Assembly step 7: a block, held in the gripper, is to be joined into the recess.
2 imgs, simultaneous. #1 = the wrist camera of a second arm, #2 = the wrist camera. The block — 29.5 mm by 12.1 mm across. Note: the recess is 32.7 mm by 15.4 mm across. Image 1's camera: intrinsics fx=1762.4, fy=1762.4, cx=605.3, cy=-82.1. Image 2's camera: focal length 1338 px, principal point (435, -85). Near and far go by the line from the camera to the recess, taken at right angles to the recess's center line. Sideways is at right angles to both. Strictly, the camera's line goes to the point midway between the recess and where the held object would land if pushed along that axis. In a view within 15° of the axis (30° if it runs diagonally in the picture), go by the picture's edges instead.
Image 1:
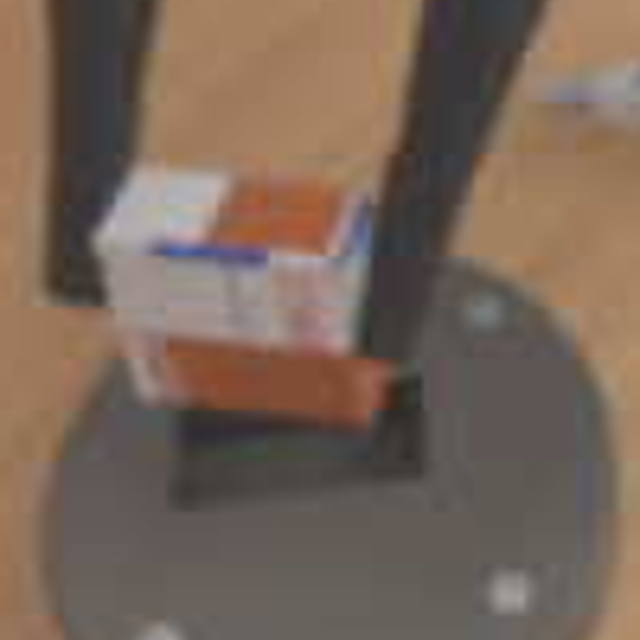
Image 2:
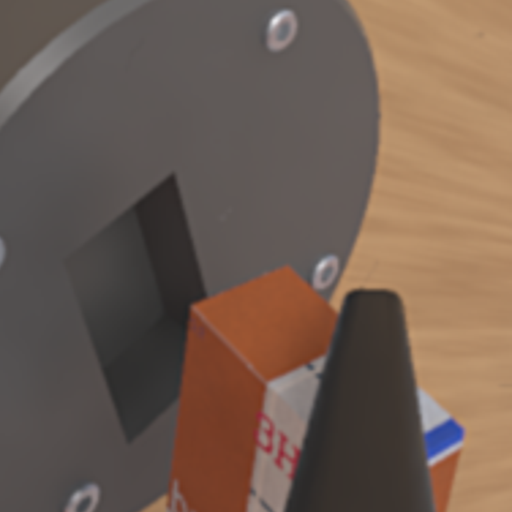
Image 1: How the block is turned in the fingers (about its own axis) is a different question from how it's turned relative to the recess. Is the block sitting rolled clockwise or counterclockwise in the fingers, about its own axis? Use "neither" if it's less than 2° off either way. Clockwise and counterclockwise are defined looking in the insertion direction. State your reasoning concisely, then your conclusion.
Across its leading end, its midline runs from (165, 363) to (379, 389)
Square in the fingers, that would run from (164, 365) to (380, 387)
So it's rolled about 1° clockwise
Answer: neither
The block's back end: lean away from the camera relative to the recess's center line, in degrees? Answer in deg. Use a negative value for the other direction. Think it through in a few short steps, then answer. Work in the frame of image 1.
If it were straight, the block would be seen about 34° from end-on
It's seen about 42° from end-on
Its back end leans 42 - 34 = 8° farther from the camera, so its leading end points closer to the camera
Answer: 8
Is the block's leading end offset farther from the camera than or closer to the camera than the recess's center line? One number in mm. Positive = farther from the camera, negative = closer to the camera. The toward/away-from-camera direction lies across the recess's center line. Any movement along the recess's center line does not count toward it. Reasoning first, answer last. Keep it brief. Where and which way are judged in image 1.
Image 1: leading end at (271, 376), recess at (299, 440)
Image 2: leading end at (222, 390), recess at (150, 312)
Let g be the gap along the axis, d the offset away from image 1's camera, and s the offset to the right in image 1
s ≈ -1.2 mm
In image 1 it looks 8.6 mm out along the axis: 0.53 g + 0.85 d = 8.6
In image 2 it looks 11.3 mm out along the axis: 0.81 g - 0.1 d - 0.57 s = 11.3
Solving: g = 13.3 mm, d = 1.8 mm
Answer: 1.8
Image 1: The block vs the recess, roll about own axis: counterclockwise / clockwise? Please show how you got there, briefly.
Across its leading end, its midline runs from (165, 363) to (379, 389)
Matched to the recess, that would run from (157, 392) to (384, 360)
So it's rolled about 18° clockwise
Answer: clockwise
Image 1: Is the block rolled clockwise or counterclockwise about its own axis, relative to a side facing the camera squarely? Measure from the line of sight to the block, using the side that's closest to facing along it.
clockwise
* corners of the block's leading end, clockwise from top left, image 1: (181, 330), (392, 355), (366, 424), (148, 397)
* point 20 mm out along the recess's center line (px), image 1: (276, 354)
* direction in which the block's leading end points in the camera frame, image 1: [0.05, 0.82, 0.58]
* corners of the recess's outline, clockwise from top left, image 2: (63, 260), (174, 171), (223, 356), (128, 445)
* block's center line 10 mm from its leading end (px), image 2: (277, 450)
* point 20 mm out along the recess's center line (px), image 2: (274, 404)
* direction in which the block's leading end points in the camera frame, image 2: [-0.67, -0.39, 0.62]
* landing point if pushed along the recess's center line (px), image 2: (142, 331)
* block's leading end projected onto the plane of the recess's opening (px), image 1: (286, 431)
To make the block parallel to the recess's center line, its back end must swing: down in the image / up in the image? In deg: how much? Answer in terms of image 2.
up, 8°
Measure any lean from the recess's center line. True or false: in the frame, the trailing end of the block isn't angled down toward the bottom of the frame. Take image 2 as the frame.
False
